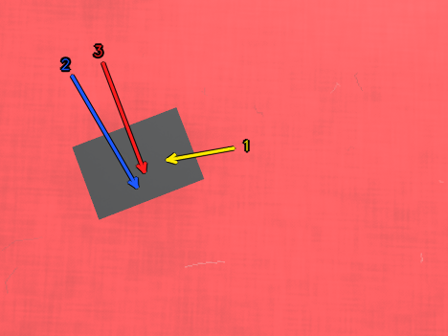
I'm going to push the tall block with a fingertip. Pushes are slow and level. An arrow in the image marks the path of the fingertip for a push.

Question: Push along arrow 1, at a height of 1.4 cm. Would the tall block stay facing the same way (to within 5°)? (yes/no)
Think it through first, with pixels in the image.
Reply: The push goes from [233, 148] to [167, 159].
In the image, it goes mostly left.
The center of mass is at [145, 163].
The push's line passes through the center of mass.
Pushing left, through the center of mass, slides it with almost no turn.
Answer: yes
